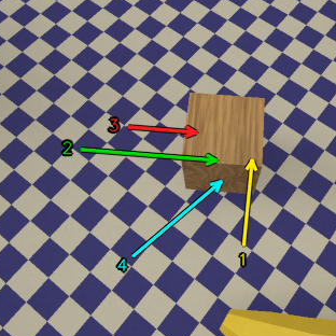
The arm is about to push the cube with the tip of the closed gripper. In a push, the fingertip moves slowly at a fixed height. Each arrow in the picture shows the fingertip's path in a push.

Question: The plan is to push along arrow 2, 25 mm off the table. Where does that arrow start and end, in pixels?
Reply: From (81, 149) to (215, 160)

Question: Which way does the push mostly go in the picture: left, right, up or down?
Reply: right

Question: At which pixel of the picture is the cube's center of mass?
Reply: (223, 145)

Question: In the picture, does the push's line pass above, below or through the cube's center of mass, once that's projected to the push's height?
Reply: Below it

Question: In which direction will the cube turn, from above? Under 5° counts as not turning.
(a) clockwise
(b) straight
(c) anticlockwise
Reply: c
